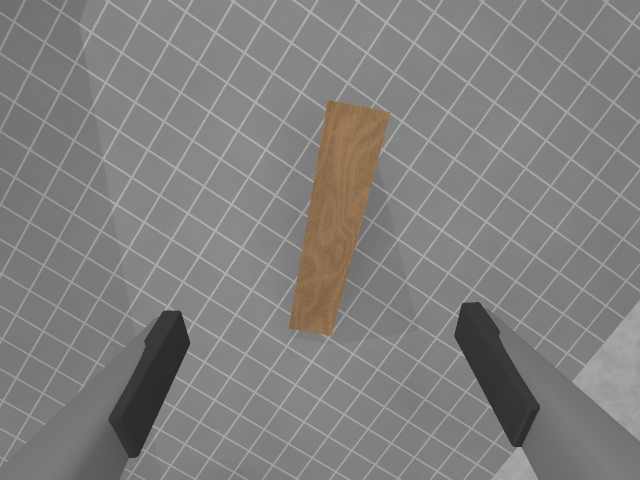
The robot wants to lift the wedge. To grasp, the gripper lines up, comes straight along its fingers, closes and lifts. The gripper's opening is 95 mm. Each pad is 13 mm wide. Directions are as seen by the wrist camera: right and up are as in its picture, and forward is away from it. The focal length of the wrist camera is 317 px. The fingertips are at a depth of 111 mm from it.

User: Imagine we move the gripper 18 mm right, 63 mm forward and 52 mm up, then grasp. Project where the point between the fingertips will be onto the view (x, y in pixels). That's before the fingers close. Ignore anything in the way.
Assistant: (353, 199)

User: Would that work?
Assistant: Yes
